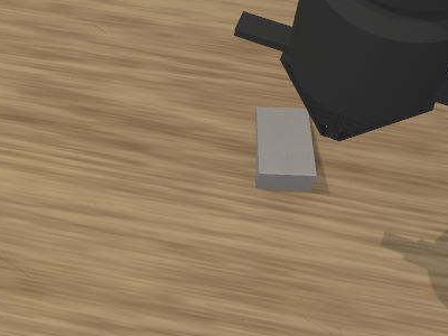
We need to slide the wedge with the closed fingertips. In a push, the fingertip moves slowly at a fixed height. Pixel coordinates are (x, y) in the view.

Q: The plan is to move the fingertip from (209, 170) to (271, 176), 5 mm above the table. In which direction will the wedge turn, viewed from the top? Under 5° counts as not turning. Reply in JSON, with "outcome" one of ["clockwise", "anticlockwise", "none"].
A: {"outcome": "anticlockwise"}
